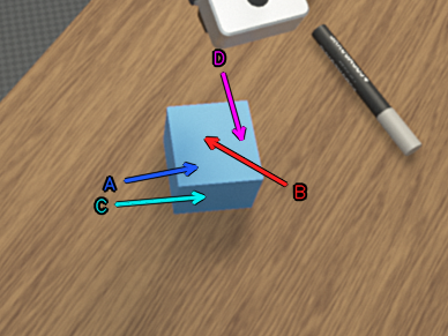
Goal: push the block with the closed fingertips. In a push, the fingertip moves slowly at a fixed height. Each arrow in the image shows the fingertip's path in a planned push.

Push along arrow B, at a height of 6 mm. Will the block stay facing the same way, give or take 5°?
No.
